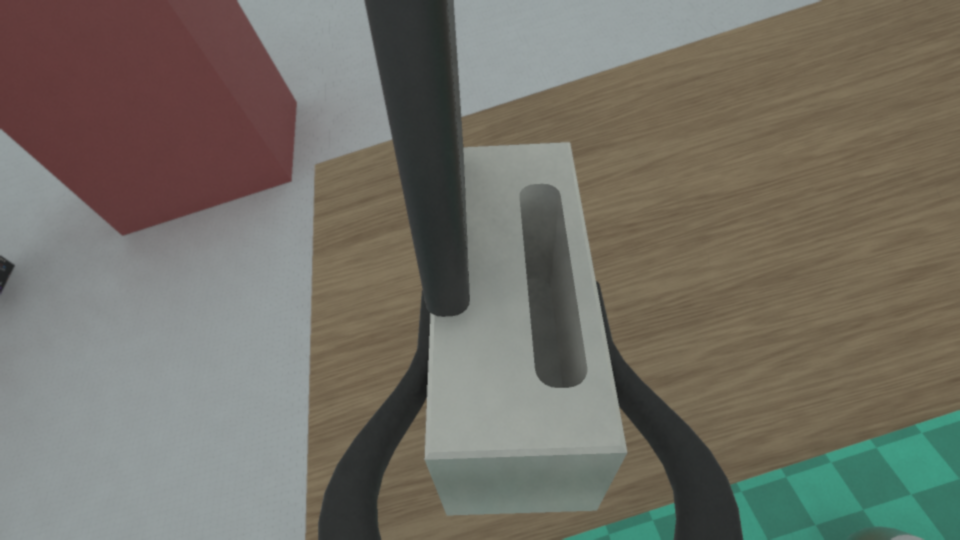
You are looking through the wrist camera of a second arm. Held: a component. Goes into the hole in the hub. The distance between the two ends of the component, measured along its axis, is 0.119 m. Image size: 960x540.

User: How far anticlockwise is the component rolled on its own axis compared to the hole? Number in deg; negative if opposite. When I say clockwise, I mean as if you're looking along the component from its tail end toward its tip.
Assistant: 1

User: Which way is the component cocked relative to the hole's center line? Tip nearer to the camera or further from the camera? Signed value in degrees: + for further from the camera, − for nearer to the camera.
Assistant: 1

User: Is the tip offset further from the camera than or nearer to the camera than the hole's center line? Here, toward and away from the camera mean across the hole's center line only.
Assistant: Further

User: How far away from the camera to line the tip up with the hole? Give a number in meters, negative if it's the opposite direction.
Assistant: -0.013

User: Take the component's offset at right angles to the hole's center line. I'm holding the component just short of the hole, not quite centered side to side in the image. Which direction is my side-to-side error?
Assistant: Leftward.

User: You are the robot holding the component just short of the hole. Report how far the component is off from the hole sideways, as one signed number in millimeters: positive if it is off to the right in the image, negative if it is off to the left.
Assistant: -20 mm

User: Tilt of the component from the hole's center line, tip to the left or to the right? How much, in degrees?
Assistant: 1° left

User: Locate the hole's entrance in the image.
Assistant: (549, 271)

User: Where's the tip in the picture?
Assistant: (446, 218)

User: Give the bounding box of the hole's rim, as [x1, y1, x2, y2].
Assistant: [519, 183, 586, 387]

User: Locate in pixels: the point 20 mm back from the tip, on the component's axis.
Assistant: (437, 142)

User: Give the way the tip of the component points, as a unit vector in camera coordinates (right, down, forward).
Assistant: [0.03, 0.59, 0.81]

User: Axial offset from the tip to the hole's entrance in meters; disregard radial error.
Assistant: 0.002 m

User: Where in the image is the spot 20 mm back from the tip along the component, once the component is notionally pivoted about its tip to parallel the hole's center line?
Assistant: (435, 141)

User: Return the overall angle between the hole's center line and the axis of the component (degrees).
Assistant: 1
